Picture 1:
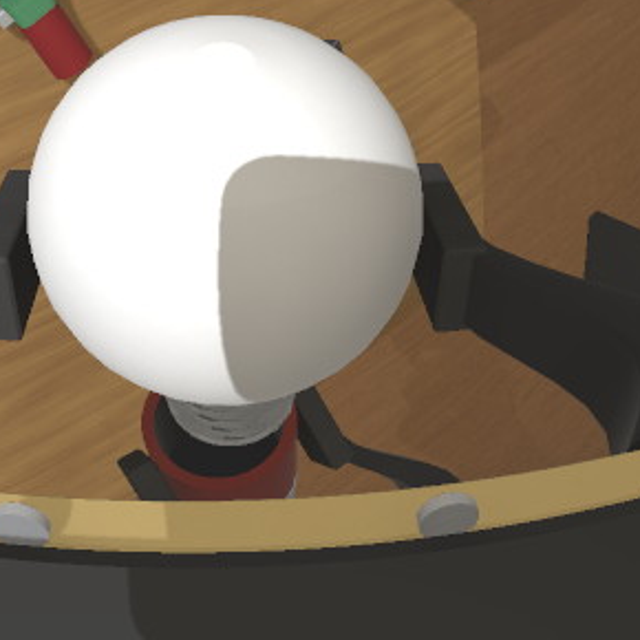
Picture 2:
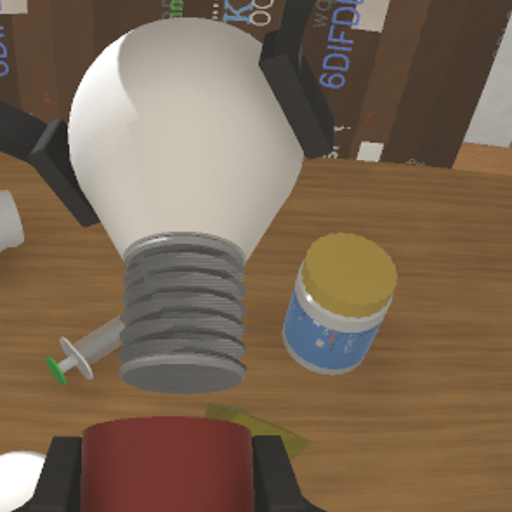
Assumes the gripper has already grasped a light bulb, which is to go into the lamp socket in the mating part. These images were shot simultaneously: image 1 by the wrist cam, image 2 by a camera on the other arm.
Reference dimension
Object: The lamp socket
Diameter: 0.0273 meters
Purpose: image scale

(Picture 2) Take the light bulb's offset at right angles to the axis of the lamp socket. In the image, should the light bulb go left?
Yes
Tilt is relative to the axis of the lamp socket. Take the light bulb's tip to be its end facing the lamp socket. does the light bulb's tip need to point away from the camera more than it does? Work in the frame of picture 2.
no
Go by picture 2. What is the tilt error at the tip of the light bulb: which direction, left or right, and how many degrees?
Left, 2°
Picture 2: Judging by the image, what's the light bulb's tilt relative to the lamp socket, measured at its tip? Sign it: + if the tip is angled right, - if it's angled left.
-2°
